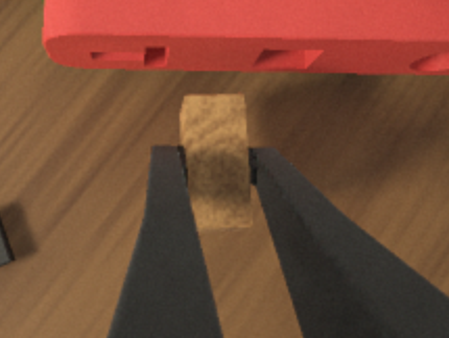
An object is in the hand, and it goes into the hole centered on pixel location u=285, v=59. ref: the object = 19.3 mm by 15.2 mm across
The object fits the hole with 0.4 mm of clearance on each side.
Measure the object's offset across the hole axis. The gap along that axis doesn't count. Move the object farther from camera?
Yes
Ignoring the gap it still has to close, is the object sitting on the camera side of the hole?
Yes
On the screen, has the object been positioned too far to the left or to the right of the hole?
It has been positioned too far to the left.
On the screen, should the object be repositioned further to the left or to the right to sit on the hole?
It should be repositioned further to the right.
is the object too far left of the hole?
yes
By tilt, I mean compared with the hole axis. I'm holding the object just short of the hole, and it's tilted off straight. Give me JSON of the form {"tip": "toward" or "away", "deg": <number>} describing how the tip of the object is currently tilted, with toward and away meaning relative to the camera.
{"tip": "away", "deg": 3}
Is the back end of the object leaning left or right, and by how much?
Right, 3°
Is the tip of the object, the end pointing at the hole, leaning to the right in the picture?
No
